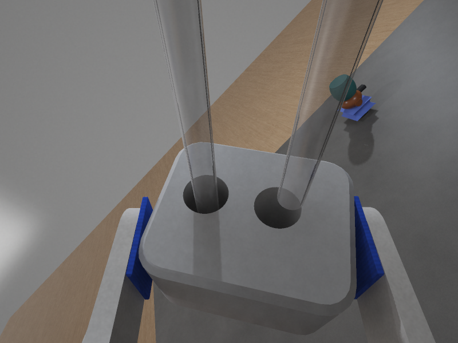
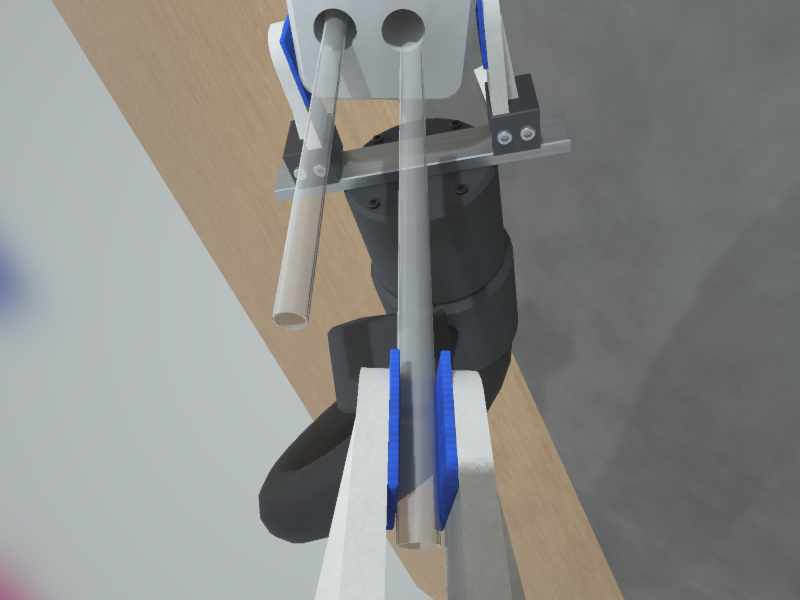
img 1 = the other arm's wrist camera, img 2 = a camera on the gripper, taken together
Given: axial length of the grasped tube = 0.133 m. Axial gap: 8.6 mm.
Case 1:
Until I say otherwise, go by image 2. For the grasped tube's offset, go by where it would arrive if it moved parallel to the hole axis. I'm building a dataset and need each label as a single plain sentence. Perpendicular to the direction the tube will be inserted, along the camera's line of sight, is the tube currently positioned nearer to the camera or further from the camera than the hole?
It is positioned further from the camera.
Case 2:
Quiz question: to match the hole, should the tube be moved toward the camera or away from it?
Toward it
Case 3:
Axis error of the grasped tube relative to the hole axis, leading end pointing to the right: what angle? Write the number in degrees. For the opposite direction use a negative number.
0
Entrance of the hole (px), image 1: (277, 206)
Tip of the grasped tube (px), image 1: (290, 197)
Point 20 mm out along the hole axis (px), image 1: (288, 162)
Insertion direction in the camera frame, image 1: [0.02, 0.59, 0.80]
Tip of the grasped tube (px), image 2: (411, 53)
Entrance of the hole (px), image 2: (403, 31)
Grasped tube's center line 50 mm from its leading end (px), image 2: (413, 169)
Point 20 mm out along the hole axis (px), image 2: (402, 69)
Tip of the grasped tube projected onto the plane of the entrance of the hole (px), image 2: (411, 37)
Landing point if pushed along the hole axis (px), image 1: (286, 214)
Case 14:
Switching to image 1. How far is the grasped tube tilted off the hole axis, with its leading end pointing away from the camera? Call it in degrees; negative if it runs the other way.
0
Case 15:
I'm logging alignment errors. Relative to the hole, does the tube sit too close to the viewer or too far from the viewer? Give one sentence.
It sits too close to the viewer.
